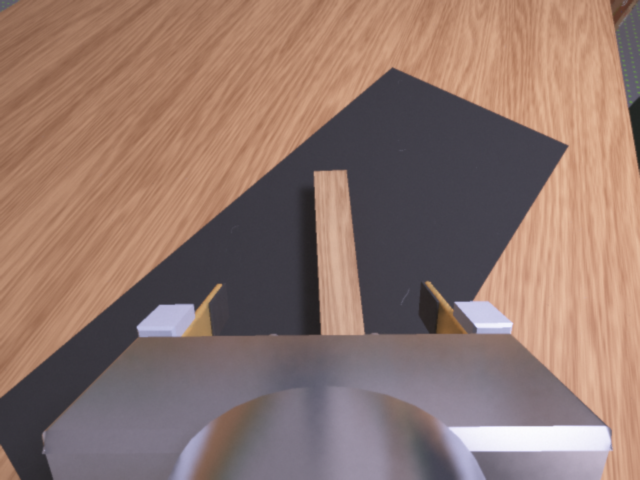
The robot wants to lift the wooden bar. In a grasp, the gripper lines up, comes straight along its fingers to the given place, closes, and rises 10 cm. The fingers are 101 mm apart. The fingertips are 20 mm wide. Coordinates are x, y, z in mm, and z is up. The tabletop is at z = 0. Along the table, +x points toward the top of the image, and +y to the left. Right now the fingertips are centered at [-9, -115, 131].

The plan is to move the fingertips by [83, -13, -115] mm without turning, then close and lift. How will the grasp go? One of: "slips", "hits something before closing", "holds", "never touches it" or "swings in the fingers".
holds
